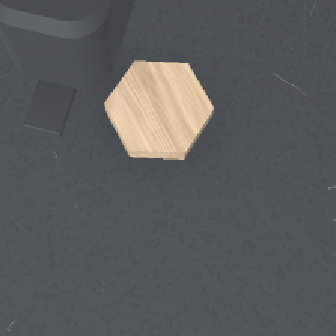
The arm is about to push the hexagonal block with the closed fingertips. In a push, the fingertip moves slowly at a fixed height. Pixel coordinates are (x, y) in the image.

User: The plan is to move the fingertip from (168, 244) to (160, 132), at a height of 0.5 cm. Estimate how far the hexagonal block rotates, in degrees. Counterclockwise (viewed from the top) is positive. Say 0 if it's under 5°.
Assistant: 0
